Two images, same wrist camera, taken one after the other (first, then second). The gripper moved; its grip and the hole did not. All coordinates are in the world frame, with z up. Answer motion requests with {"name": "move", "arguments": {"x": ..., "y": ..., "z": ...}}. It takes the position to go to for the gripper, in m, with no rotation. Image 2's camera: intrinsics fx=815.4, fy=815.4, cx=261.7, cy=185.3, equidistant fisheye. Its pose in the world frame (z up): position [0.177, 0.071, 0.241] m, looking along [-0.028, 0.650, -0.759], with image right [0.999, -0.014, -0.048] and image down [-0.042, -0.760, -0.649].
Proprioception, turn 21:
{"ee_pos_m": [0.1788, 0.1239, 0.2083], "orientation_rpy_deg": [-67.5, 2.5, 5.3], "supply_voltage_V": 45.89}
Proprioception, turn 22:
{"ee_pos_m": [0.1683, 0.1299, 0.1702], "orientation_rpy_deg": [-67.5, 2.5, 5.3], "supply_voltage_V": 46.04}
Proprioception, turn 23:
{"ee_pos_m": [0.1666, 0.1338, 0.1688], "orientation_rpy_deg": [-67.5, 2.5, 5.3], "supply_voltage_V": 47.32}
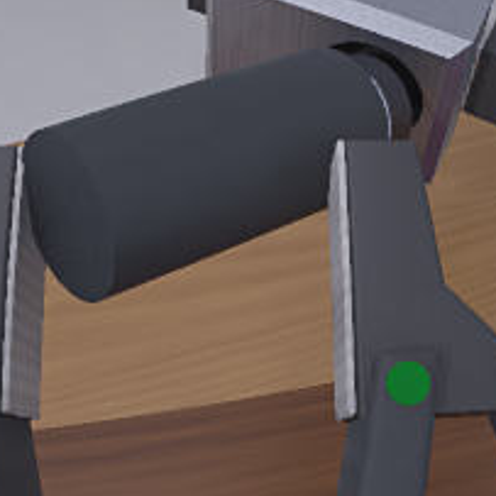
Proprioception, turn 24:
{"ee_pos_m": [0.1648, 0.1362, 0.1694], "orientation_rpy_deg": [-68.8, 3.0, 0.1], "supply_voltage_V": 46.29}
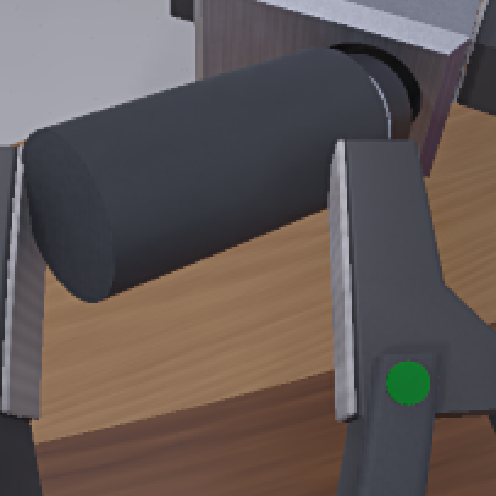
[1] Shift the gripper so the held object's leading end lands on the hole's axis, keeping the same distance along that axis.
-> {"name": "move", "arguments": {"x": 0.1631, "y": 0.1368, "z": 0.1688}}

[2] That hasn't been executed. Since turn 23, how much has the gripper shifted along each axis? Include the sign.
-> [-0.0018, 0.0024, 0.0006]

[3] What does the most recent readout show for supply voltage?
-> 46.29 V

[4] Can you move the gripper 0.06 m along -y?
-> {"name": "move", "arguments": {"x": 0.1648, "y": 0.0762, "z": 0.1694}}
